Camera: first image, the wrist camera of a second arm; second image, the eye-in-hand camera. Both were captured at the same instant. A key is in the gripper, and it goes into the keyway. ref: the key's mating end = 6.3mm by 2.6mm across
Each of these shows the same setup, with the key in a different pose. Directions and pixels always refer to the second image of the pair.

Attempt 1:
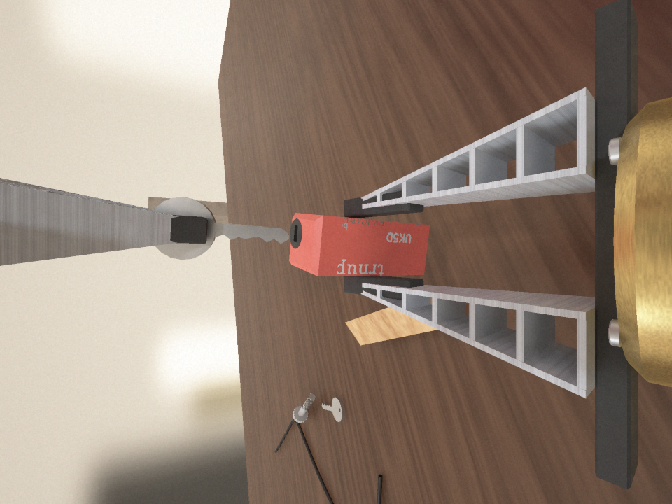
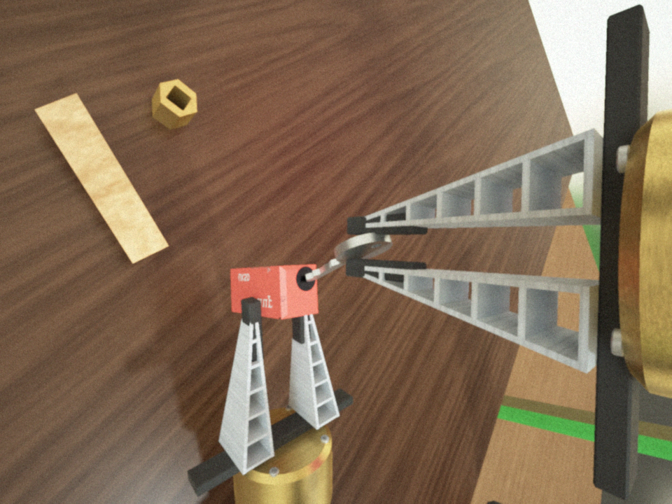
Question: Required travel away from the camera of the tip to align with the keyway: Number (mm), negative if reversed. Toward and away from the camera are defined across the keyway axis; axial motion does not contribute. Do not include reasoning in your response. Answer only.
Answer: 1.3

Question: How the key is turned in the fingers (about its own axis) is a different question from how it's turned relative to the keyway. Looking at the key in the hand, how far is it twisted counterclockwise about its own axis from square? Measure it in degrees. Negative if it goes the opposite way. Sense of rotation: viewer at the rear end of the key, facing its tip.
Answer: 0
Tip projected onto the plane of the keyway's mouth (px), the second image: (303, 278)
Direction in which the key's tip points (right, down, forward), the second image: [-0.62, 0.38, 0.69]

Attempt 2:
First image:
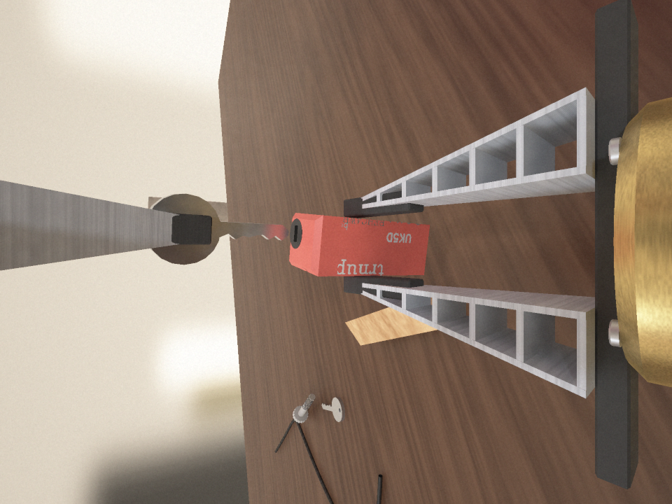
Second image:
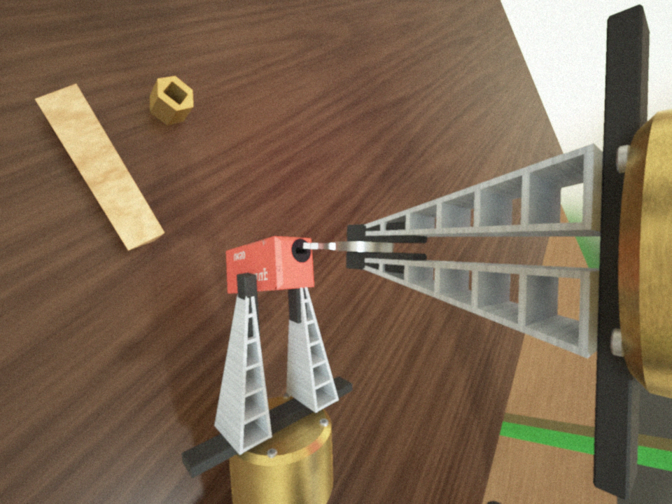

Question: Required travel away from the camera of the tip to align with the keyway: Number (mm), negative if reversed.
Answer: -0.4

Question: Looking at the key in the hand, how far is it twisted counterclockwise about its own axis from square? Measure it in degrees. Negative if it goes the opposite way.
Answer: 0
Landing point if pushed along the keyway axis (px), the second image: (301, 246)
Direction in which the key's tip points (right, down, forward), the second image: [-0.66, -0.02, 0.75]
